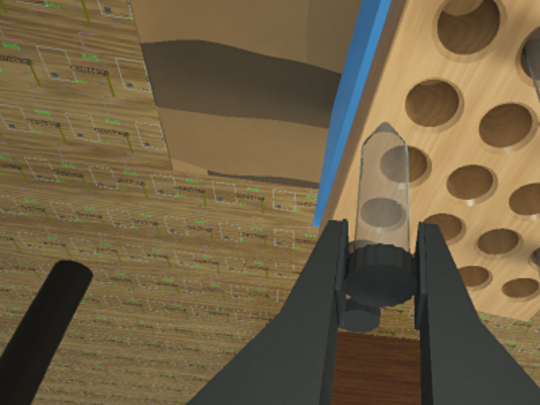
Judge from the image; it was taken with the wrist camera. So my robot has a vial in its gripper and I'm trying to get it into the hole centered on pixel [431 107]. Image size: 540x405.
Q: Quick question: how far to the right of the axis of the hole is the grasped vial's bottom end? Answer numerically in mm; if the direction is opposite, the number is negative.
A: -17
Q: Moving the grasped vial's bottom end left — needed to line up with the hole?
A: no
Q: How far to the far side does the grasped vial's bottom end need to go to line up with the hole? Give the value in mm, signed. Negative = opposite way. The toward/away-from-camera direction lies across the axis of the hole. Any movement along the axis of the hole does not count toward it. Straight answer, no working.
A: -2
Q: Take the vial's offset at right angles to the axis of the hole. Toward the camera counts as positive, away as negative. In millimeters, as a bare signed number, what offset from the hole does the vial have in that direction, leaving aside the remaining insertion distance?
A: -2
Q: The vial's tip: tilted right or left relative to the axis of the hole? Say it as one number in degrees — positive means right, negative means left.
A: 0
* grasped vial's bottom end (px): (385,126)
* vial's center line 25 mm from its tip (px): (384,172)
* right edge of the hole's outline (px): (459,106)
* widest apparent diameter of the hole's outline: 55 px
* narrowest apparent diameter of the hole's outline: 47 px
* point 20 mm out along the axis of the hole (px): (434,141)
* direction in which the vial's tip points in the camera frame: [0.04, -0.78, 0.63]
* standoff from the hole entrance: 8 mm
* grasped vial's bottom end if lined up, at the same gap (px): (432,119)
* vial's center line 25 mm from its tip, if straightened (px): (383,172)
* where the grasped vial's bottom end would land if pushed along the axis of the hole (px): (385,114)
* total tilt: 0 degrees
